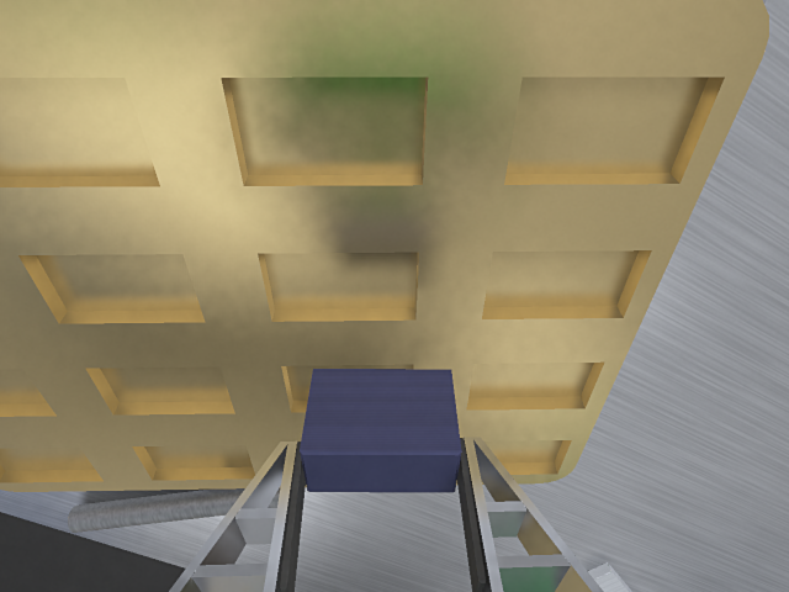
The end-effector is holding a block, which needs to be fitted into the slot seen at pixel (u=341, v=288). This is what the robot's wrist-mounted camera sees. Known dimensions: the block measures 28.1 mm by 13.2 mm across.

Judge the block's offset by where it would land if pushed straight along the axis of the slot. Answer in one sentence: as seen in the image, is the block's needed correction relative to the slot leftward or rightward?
Its needed correction is leftward.
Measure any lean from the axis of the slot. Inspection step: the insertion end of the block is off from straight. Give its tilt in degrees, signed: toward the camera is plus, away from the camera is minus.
-2°
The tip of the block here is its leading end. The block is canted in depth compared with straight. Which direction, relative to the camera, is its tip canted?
Away from the camera
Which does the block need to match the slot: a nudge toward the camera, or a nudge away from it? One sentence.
It needs a nudge toward the camera.
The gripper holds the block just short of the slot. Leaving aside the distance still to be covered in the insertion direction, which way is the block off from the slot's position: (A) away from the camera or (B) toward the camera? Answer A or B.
A
